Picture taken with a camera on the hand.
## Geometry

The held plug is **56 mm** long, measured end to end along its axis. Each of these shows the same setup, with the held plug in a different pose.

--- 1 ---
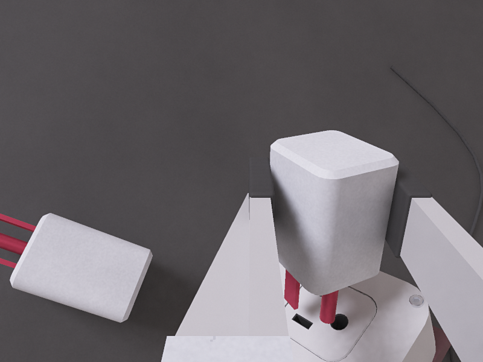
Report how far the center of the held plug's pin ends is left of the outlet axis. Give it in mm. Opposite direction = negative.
2

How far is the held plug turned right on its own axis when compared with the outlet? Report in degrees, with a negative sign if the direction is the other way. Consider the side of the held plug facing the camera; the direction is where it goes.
-16

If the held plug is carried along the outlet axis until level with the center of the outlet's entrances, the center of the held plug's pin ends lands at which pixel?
x=321, y=319

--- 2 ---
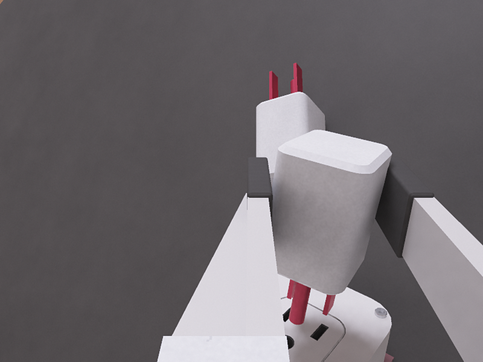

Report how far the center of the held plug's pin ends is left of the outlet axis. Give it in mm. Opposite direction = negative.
-2

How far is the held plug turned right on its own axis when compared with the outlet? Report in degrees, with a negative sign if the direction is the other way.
9

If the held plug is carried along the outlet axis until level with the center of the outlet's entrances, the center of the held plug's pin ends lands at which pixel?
x=301, y=333
